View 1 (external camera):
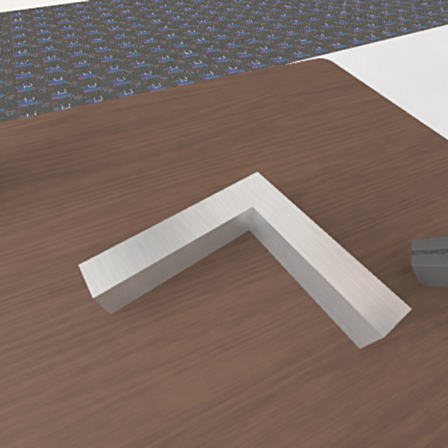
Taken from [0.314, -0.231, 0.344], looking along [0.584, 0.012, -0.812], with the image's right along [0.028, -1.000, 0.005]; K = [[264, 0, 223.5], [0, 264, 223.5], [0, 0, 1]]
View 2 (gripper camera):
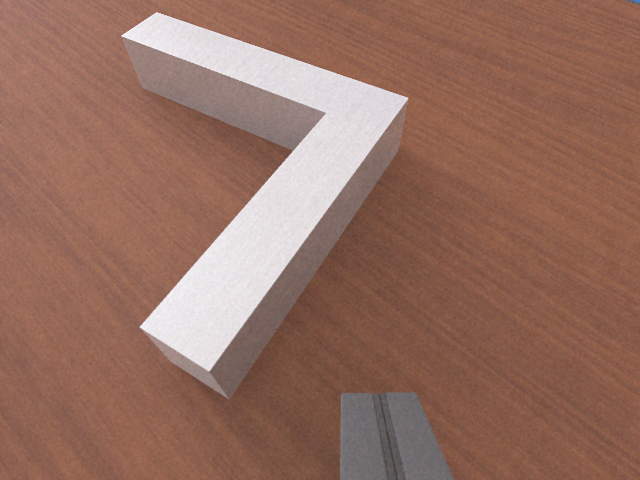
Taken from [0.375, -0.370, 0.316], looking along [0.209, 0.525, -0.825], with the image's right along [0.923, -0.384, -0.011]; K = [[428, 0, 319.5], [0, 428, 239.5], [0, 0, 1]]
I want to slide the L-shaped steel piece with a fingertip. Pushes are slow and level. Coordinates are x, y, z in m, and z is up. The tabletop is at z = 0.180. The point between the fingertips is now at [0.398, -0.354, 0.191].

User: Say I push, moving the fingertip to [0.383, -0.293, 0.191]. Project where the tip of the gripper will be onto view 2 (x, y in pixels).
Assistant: [257, 267]

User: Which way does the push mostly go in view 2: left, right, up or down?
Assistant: up

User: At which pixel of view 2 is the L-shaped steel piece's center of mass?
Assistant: [267, 146]

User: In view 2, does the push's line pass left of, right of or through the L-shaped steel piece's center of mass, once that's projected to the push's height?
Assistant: Left of it

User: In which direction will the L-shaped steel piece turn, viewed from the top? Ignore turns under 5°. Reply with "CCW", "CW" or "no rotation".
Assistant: CW

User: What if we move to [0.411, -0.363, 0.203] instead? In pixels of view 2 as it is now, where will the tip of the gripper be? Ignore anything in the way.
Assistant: [448, 432]
